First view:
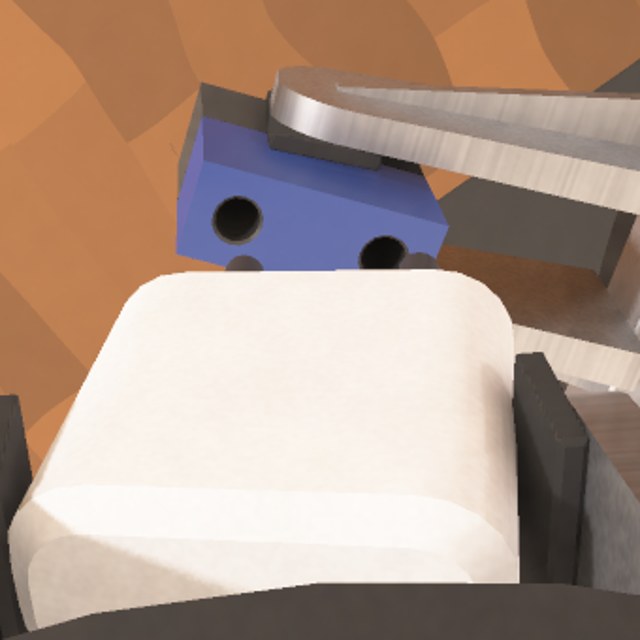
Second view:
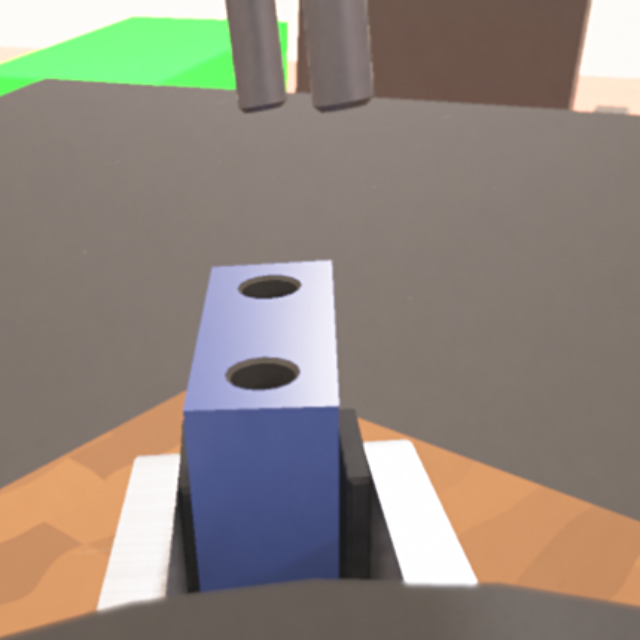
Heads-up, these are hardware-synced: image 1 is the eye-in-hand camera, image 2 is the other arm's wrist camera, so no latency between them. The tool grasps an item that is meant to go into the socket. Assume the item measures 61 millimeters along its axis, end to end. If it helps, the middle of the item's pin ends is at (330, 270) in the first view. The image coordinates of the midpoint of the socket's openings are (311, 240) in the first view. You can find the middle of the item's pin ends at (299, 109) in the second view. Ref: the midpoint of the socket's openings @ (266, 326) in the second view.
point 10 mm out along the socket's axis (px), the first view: (317, 270)
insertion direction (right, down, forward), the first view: [0.05, -0.53, 0.84]
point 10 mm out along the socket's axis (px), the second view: (261, 217)
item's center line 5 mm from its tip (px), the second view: (292, 40)
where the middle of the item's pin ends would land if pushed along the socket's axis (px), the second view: (303, 322)
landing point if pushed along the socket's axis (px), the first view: (316, 213)
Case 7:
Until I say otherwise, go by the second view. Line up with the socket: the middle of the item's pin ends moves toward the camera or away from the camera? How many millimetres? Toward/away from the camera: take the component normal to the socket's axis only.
0 mm
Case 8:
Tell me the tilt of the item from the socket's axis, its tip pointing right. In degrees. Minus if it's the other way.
+5
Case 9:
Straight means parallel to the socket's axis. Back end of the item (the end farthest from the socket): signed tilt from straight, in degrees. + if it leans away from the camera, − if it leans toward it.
10°
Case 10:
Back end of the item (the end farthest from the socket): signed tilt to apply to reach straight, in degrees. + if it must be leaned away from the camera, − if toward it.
-10°
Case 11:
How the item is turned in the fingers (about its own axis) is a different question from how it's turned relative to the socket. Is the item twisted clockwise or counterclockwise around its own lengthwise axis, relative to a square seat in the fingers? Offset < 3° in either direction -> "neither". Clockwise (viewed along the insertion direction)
neither
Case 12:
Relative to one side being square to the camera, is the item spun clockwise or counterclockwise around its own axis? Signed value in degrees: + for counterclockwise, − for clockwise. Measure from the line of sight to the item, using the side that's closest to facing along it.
+19
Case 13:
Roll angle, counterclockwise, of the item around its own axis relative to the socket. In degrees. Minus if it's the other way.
+21
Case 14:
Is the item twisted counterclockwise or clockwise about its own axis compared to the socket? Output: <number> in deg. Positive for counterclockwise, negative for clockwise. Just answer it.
+21
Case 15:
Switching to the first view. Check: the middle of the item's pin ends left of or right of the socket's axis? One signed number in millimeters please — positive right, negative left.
+1
